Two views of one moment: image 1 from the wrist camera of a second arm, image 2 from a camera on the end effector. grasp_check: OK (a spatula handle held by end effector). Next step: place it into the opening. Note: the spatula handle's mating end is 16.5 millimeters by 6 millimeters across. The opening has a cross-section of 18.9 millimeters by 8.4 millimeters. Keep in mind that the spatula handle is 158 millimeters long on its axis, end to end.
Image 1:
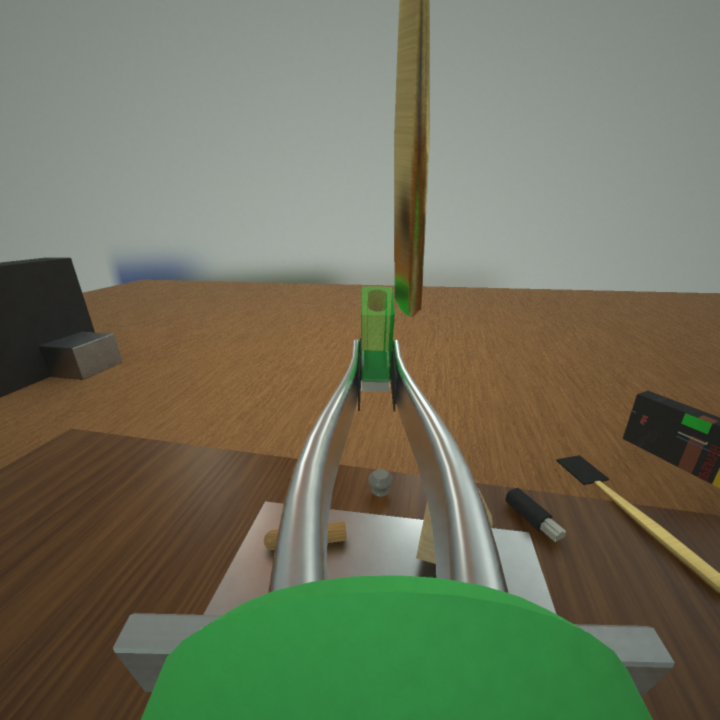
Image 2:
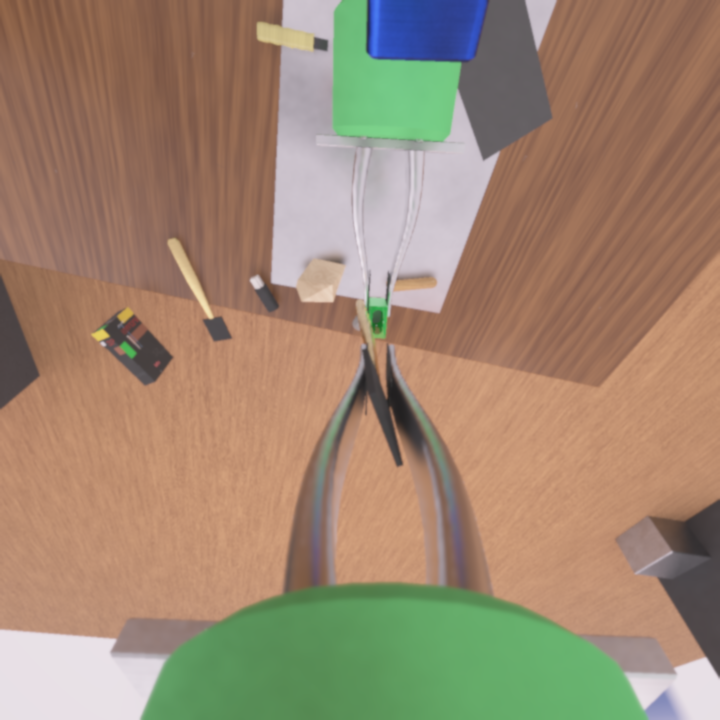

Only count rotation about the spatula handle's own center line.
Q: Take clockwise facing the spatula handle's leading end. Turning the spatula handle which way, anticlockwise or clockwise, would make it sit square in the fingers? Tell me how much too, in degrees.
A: 20.1° anticlockwise

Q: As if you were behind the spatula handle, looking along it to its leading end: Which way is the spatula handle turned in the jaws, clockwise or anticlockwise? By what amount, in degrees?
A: 20.1° anticlockwise

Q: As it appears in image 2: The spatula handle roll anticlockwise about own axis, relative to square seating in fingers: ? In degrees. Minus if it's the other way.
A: +20.1

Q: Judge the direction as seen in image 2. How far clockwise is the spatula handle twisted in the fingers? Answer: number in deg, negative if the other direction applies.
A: -20.1
